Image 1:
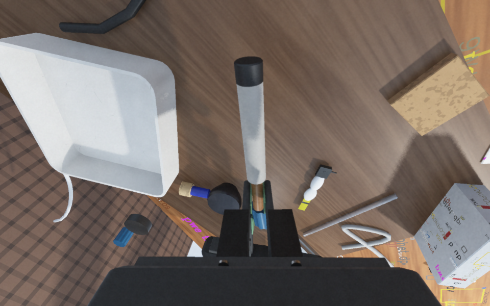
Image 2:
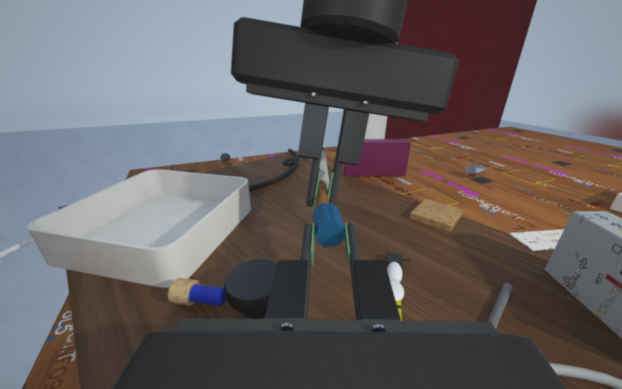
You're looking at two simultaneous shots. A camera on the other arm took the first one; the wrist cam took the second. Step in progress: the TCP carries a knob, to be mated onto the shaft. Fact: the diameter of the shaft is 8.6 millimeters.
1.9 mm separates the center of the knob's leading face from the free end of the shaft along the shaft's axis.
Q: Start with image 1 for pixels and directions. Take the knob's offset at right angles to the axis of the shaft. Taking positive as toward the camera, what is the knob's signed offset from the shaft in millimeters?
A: -4 mm
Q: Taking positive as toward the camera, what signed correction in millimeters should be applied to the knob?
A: +4 mm
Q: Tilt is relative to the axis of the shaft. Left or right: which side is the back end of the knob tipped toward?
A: Right
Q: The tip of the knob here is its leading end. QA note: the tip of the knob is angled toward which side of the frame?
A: Left
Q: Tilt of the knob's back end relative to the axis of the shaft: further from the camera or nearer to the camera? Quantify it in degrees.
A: 0.6 degrees nearer
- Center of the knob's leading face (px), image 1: [261, 204]
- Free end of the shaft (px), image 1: [258, 206]
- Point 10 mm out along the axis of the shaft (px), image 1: [259, 213]
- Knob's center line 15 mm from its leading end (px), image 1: [263, 214]
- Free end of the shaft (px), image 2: [323, 207]
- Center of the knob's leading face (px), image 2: [326, 214]
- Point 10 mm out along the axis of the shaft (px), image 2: [323, 215]
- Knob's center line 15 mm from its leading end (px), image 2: [328, 227]
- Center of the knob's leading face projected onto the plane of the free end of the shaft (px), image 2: [325, 213]
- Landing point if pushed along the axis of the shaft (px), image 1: [261, 202]
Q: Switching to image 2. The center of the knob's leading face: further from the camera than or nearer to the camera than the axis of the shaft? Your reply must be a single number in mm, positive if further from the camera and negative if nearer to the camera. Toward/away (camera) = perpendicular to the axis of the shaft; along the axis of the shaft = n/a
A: 5
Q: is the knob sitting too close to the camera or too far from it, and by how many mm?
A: too far from the camera, 5 mm
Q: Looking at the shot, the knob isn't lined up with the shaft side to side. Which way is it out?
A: Right
